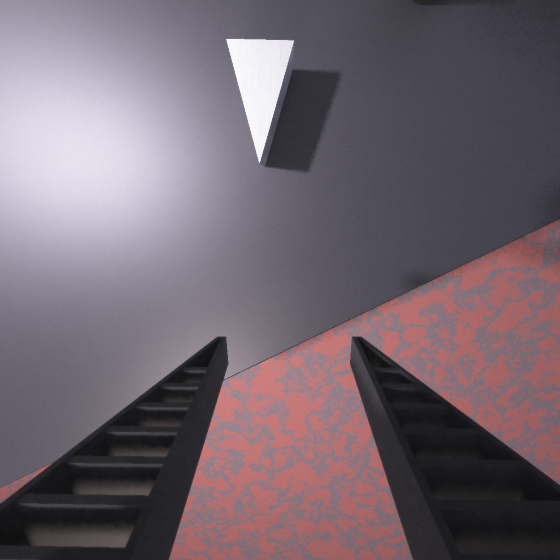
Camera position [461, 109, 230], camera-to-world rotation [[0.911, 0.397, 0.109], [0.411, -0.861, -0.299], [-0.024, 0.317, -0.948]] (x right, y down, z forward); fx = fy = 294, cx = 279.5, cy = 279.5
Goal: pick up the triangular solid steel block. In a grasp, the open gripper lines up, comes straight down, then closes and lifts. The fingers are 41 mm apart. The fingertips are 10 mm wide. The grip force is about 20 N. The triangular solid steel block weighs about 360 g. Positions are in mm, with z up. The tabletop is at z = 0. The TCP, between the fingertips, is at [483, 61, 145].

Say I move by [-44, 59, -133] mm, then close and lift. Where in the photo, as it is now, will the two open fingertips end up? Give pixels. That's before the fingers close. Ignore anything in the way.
[235, 153] and [294, 152]

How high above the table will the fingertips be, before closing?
12 mm

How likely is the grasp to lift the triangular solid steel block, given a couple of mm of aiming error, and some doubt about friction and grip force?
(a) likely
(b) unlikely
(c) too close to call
a

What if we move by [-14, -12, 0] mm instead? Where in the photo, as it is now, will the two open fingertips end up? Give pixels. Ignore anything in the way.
[177, 362] and [298, 362]

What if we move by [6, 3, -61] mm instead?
[262, 286] and [340, 286]

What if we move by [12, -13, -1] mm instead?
[246, 389] and [362, 390]

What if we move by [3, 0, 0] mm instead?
[236, 353] and [359, 353]
